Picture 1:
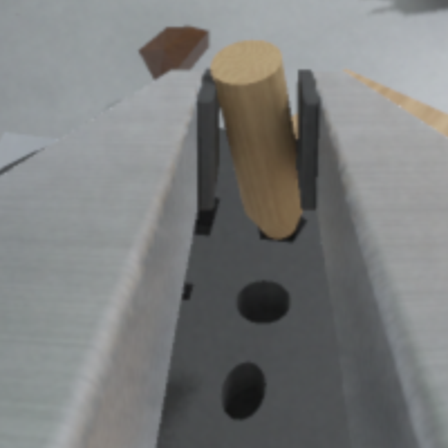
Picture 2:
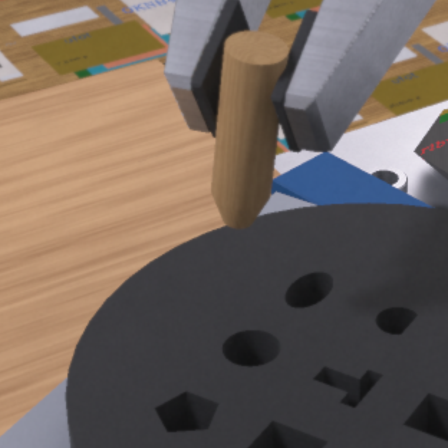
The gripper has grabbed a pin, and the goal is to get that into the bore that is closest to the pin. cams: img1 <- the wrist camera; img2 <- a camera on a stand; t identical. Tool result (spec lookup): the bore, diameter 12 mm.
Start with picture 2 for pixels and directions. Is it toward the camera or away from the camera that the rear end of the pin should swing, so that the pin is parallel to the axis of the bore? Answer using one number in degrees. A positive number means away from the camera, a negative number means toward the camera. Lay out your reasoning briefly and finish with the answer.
If it were straight, the pin would be seen about 56° from end-on
It's seen about 52° from end-on
Its rear end leans 56 - 52 = 4° toward the camera, so its tip points away from the camera
=> 4
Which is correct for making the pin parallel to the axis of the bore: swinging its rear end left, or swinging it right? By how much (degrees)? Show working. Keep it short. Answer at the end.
Tip at (237, 219)
30 mm back along its center line: (251, 93)
If it were straight, that would be at (233, 87)
The difference has a component of 17.9 px right
At about 5.39 px/mm, that's 17.9 / 5.39 = 3.3 mm
Its rear end leans asin(3.3 / 30) = 6° that way, so its tip points left
=> Left, 6 degrees
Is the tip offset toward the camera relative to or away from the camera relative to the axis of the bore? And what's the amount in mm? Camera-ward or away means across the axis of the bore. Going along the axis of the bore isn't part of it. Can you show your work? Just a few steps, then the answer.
Picture 2: tip at (237, 219), bore at (251, 348)
Picture 1: tip at (279, 226), bore at (263, 301)
Let g be the gap along the axis, d the offset away from picture 2's camera, and s the offset to the right in picture 2
s ≈ -1.9 mm
In picture 2 it looks 25.5 mm out along the axis: 0.78 g + 0.63 d = 25.5
In picture 1 it looks 14.4 mm out along the axis: 0.59 g - 0.74 d - 0.31 s = 14.4
Solving: g = 29.1 mm, d = 4.5 mm
=> Away, 4.5 mm
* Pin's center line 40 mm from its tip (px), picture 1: (246, 62)
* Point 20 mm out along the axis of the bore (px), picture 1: (261, 243)
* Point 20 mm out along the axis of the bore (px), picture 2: (249, 269)
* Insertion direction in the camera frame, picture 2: [-0.06, 0.83, 0.55]
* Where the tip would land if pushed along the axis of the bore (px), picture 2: (241, 334)
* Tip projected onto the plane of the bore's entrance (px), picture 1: (280, 314)
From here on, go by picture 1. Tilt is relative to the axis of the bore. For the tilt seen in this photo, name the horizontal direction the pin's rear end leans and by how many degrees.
Left, 7°
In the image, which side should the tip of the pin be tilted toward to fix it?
Left
